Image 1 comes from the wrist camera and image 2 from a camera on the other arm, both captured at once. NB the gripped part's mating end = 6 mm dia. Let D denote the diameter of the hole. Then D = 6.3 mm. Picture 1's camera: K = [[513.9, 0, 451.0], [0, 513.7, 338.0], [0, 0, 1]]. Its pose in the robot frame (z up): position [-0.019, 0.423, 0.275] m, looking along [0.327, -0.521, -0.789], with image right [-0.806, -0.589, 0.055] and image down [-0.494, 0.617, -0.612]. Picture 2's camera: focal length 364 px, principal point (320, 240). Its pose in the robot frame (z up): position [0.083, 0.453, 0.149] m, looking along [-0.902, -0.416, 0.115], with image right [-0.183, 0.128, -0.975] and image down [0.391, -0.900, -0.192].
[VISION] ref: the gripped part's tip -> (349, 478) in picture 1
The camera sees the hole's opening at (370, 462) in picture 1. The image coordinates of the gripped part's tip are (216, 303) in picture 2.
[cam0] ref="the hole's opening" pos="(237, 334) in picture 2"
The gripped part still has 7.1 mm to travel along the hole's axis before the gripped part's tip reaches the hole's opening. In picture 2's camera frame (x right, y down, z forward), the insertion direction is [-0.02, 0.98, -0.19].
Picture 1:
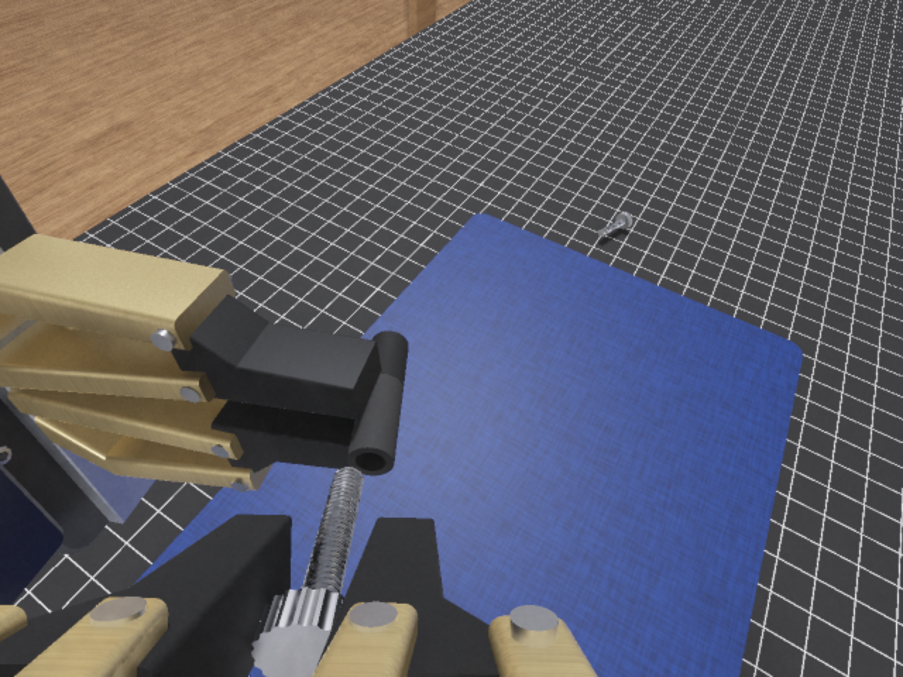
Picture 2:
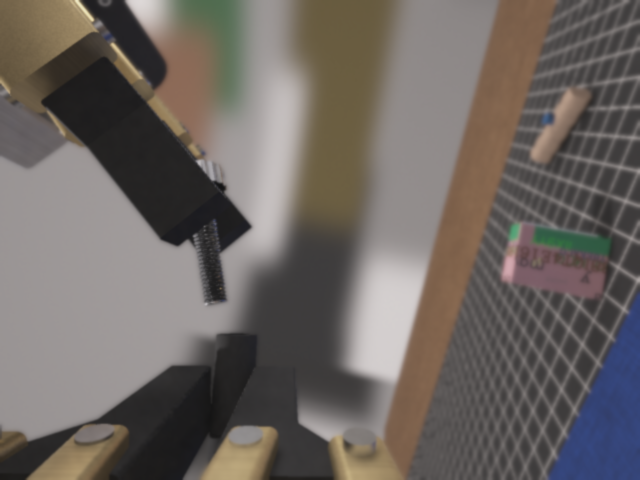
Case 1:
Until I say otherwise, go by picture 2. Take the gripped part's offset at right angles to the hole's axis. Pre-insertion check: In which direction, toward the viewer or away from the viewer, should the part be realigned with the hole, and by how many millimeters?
Away from the viewer, 1.4 mm
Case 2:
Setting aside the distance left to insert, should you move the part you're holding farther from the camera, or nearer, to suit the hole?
Farther
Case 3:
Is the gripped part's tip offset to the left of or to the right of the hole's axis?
Left
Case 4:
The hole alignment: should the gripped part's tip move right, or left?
Right
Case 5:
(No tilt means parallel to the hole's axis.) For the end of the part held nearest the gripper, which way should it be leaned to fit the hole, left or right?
right
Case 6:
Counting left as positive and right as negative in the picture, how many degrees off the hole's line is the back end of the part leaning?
13°
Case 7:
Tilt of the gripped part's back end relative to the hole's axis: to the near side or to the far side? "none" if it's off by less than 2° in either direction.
Far side
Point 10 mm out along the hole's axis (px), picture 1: (363, 505)
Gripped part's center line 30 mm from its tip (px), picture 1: (312, 628)
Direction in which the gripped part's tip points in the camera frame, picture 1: [0.00, -0.46, 0.89]
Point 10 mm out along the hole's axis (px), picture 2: (239, 292)
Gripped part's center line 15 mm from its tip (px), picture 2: (206, 243)
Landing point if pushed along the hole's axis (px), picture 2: (214, 334)
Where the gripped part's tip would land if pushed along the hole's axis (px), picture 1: (355, 448)
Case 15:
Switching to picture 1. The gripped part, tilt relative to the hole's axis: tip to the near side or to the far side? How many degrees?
Far side, 13°
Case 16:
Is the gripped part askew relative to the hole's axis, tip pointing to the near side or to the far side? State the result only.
Far side
